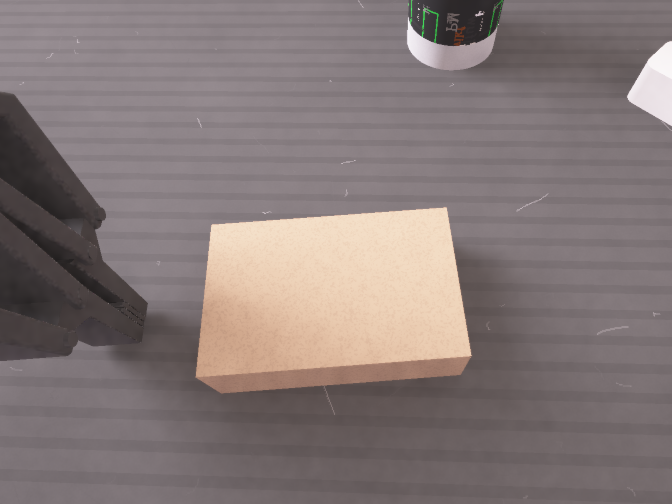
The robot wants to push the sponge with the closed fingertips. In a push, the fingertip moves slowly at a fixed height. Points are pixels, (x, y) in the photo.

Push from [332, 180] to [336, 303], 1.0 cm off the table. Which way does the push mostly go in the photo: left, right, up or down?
down

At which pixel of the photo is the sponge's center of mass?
[335, 299]

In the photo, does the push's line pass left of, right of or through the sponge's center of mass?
Through it

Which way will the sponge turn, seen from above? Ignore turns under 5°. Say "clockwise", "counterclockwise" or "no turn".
no turn
